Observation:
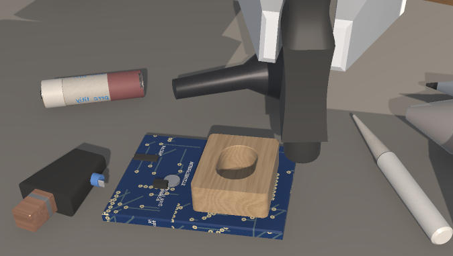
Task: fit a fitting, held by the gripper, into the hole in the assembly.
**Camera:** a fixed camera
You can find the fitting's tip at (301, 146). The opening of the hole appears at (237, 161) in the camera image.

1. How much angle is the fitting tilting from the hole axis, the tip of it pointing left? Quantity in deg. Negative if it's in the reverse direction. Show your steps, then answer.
Tip at (301, 146)
50 mm back along its center line: (306, 19)
If it were straight, that would be at (307, 15)
The difference has a component of 1.4 px left
At about 3.25 px/mm, that's 1.4 / 3.25 = 0.4 mm
Its rear end leans asin(0.4 / 50) = 0° that way
Answer: 0
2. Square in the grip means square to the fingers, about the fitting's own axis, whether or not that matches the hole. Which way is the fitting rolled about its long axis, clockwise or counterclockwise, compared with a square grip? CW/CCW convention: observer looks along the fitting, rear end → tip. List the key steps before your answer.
Across its tip, its midline runs from (284, 146) to (318, 146)
Square in the fingers, that would run from (284, 145) to (318, 148)
So it's rolled about 9° counterclockwise
Answer: Counterclockwise
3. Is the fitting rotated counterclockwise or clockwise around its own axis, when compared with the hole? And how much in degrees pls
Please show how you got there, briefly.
Across its tip, its midline runs from (284, 146) to (318, 146)
Matched to the hole, that would run from (284, 145) to (318, 148)
So it's rolled about 9° counterclockwise
Answer: Counterclockwise, 9°
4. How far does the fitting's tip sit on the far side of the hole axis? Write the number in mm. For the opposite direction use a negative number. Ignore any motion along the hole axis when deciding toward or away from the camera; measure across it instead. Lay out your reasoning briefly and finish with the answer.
Tip at (301, 146), hole at (237, 161)
Gap along the axis ≈ 20.1 mm
Pushed straight in, it lands at (299, 189)
Its miss has a component of 27.4 px to the near side
Scale that way ≈ 1.57 px/mm
Offset = 27.4 / 1.57 = 17.5 mm
Answer: -17.5
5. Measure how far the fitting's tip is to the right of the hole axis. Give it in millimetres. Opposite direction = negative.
24.4
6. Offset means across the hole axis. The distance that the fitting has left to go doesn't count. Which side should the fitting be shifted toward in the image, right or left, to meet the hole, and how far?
Left, 24.4 mm
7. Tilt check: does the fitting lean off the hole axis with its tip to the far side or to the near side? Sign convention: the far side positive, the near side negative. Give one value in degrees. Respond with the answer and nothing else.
3
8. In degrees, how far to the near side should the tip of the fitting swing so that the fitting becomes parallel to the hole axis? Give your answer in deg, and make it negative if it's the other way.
3
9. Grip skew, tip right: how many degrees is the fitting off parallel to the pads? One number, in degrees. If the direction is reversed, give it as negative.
3
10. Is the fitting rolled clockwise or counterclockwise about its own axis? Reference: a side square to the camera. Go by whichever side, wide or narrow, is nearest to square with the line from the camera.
Counterclockwise
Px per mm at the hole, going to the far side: 1.5
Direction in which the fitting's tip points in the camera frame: [0.01, 0.76, 0.65]
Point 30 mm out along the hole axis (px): (235, 97)
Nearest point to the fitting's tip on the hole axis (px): (235, 119)
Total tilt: 3°
